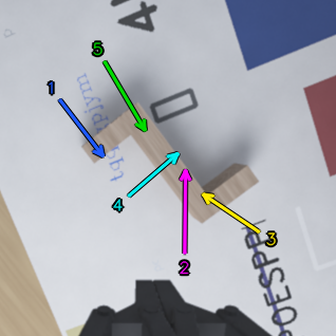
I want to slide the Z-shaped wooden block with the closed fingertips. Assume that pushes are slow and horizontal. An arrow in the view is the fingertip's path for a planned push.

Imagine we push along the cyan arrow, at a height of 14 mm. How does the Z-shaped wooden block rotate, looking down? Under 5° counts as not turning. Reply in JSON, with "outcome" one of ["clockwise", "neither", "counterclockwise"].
{"outcome": "neither"}
